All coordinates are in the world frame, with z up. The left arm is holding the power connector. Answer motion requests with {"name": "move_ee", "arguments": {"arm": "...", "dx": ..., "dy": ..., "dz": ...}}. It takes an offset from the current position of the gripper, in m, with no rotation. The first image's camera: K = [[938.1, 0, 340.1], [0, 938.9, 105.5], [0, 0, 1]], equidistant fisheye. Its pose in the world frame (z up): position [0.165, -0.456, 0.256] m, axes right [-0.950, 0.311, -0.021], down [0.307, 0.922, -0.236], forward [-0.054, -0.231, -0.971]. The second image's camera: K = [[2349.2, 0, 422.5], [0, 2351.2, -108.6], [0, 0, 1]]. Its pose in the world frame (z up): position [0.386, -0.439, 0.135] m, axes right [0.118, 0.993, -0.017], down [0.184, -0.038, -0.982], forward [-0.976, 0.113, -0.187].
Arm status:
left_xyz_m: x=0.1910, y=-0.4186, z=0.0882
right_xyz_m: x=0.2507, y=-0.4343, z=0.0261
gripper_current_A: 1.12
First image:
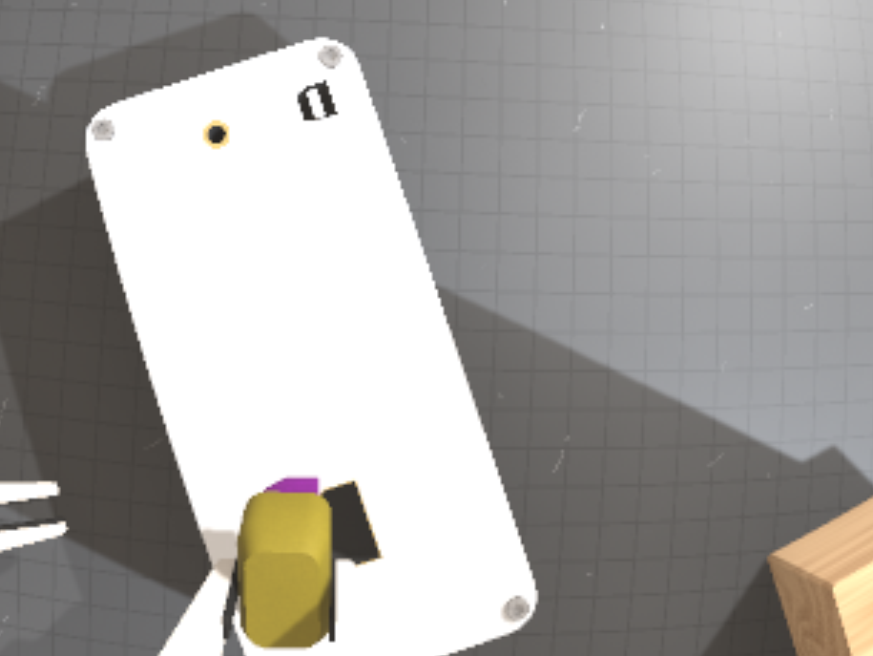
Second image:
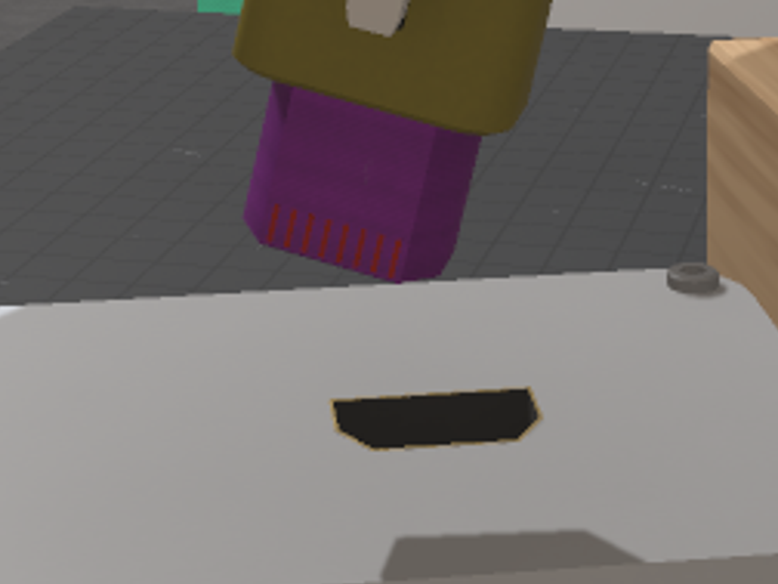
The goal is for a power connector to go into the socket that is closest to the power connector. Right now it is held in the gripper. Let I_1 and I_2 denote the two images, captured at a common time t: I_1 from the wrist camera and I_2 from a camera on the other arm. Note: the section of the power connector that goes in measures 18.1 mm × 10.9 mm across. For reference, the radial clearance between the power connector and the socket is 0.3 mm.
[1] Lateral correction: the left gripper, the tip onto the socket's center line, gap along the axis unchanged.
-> {"name": "move_ee", "arguments": {"arm": "left", "dx": -0.0074, "dy": 0.0090, "dz": 0.0000}}
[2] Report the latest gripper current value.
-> 1.12 A
